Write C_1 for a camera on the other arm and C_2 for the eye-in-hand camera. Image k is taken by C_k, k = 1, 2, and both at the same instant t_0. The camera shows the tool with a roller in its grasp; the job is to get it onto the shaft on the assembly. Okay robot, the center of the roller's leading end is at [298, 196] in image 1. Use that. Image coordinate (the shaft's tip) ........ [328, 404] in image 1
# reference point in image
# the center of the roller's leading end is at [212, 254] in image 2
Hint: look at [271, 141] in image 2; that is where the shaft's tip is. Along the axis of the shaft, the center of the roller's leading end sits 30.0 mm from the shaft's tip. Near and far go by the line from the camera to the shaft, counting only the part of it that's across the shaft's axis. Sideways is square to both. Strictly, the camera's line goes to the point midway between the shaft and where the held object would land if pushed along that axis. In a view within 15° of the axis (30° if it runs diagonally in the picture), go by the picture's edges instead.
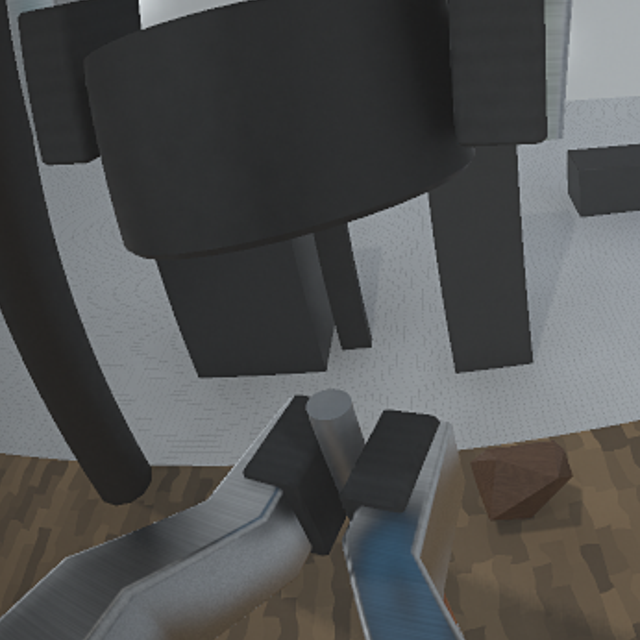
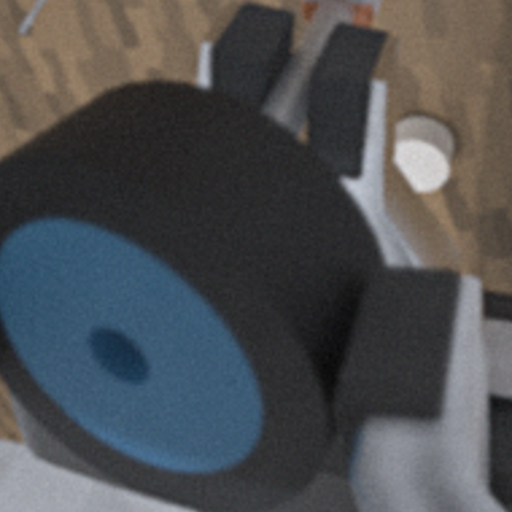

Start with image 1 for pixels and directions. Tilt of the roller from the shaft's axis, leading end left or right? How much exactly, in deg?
Right, 4 degrees

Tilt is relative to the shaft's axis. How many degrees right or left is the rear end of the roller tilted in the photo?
4° left.

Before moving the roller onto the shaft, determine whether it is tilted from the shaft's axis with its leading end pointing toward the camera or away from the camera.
Toward

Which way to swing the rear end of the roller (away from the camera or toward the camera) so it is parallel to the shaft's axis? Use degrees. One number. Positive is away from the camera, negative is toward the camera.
-11

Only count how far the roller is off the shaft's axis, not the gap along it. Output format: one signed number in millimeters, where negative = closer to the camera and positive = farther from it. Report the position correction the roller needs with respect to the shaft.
-3.0

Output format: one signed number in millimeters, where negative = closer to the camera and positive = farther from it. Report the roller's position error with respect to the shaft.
3.0

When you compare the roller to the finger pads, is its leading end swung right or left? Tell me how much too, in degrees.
Right, 8 degrees
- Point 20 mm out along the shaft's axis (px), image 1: [293, 282]
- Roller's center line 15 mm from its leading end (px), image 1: [272, 77]
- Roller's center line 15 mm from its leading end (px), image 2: [149, 323]
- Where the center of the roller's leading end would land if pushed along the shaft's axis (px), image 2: [277, 120]
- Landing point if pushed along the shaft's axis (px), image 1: [344, 386]

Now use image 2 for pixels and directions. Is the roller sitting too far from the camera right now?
No

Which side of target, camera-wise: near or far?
Near.
